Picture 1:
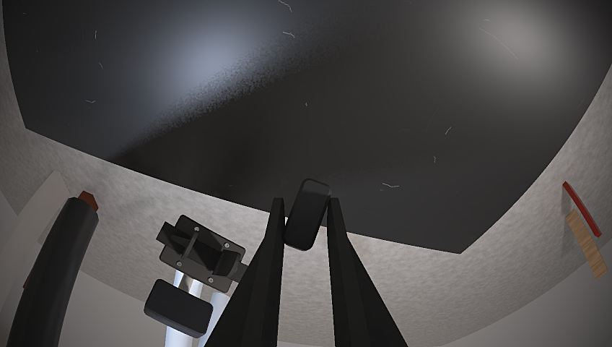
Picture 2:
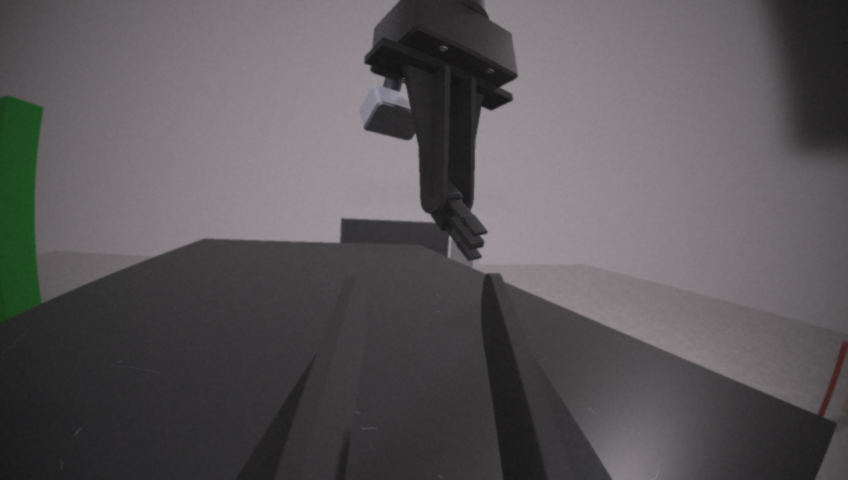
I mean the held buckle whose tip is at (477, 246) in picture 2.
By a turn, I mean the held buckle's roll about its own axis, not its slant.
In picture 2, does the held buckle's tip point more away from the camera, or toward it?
toward

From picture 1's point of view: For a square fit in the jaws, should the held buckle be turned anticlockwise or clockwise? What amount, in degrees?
anticlockwise, 20.2°
